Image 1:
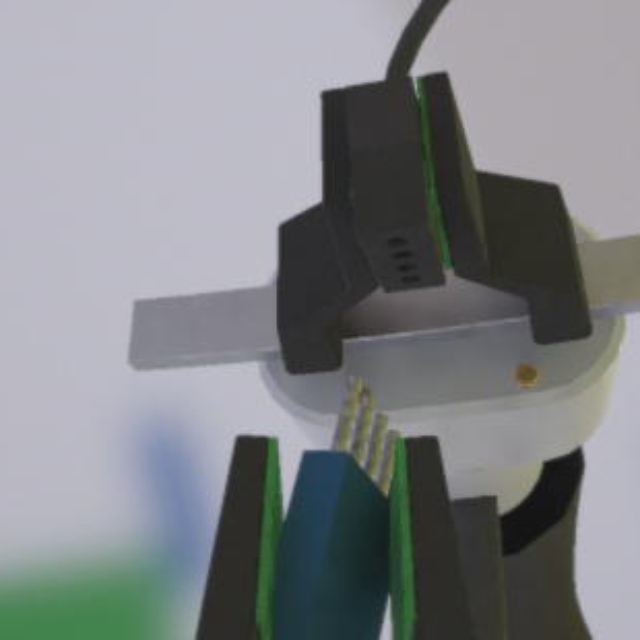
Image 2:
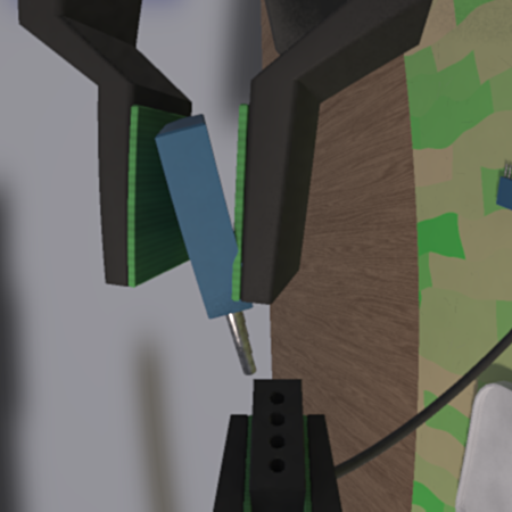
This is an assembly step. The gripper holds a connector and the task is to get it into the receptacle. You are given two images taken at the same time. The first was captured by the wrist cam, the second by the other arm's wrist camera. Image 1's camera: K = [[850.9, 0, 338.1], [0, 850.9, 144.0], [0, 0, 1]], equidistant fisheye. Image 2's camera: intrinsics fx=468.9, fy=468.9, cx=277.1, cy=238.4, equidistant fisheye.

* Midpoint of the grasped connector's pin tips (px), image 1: (375, 407)
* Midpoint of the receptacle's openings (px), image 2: (277, 429)
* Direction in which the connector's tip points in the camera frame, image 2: [0.21, 0.92, 0.34]
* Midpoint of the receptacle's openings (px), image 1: (404, 262)

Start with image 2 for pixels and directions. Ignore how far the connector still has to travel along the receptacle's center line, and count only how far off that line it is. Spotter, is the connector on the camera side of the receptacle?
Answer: No

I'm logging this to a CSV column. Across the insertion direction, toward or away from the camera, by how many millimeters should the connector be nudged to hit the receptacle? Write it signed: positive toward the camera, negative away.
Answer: 4

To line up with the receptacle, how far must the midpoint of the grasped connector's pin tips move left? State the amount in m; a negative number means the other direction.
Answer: -0.005

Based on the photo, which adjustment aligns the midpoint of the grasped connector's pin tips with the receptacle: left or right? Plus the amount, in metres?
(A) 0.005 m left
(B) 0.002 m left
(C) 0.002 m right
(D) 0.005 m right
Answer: D
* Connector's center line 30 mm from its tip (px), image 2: (193, 165)

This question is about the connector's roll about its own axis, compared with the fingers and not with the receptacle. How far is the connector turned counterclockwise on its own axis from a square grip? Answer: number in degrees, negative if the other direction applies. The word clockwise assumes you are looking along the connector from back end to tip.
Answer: +23
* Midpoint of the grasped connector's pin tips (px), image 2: (244, 345)
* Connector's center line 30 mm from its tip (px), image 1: (326, 619)
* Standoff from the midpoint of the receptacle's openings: 0.022 m
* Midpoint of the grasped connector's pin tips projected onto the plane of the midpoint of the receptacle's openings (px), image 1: (365, 258)

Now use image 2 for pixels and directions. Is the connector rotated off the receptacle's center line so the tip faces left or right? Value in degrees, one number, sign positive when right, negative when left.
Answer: +11

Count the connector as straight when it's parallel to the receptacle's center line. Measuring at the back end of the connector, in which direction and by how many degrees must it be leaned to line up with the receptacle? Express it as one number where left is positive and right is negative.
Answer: -11°

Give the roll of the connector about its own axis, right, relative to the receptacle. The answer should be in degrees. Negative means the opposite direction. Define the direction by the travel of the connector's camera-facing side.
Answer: +12

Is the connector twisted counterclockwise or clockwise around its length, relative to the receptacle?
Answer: Counterclockwise
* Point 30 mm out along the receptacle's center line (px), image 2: (277, 328)

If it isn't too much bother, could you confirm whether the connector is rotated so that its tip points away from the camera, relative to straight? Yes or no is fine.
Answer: No

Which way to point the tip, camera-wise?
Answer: Away from the camera.

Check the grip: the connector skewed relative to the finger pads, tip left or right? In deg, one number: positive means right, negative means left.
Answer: +12
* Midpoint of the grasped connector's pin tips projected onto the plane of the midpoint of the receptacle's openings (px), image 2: (250, 415)

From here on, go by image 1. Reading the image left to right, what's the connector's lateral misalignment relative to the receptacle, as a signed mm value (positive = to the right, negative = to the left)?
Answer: -6 mm

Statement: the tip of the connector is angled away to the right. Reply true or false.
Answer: true

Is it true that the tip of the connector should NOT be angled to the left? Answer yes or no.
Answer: no
